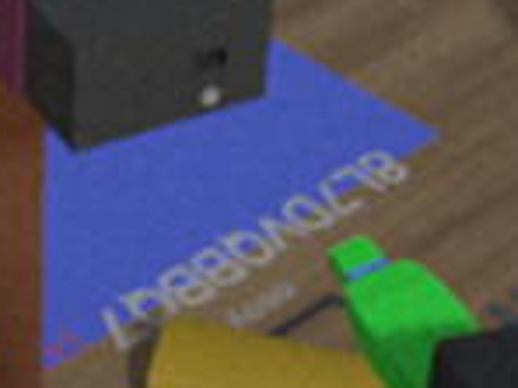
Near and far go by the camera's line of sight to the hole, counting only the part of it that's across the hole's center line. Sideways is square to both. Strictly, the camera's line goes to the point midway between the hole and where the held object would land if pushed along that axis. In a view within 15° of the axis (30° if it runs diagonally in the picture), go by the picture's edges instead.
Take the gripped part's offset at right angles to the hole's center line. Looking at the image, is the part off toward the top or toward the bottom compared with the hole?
It's off toward the bottom of the image.

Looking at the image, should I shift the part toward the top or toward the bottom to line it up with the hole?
Shift it toward the top of the image.

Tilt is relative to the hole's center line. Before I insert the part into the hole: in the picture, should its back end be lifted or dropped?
Lifted

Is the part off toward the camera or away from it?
toward

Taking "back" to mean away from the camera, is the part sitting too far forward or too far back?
too far forward

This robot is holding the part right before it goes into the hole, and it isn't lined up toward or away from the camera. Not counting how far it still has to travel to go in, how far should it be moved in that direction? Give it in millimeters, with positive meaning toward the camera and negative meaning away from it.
-4.0 mm
